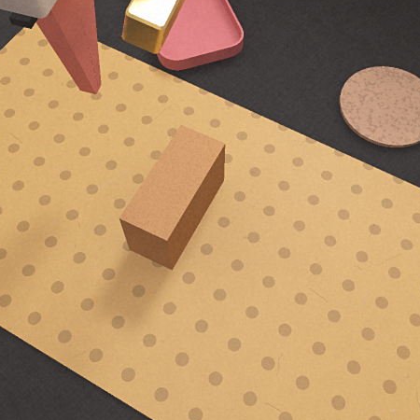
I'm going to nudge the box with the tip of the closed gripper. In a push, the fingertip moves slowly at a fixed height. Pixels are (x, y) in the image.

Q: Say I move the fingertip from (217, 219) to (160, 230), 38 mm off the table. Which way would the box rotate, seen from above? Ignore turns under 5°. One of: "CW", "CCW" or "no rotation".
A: CW

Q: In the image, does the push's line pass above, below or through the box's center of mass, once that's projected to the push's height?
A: Below it

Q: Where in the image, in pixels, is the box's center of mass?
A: (176, 197)

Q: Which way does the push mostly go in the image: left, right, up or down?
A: left
